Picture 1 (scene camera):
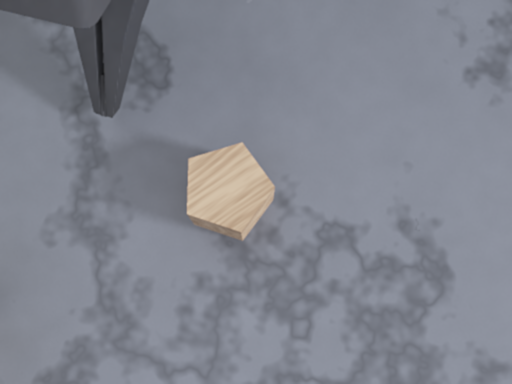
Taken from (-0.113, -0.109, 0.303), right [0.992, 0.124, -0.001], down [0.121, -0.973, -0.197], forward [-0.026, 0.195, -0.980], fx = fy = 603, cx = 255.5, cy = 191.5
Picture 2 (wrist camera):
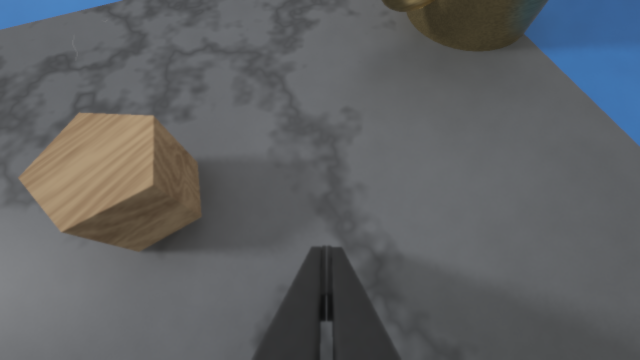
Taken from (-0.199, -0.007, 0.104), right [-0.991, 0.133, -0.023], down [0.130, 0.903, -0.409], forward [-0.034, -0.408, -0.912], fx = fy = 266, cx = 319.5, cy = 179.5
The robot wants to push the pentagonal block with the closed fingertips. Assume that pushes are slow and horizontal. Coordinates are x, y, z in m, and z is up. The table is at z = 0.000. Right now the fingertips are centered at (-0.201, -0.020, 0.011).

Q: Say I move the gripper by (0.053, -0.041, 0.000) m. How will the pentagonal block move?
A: It slides, and turns counterclockwise by about 10° (seen from above).

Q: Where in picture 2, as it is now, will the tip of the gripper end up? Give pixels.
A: (179, 169)
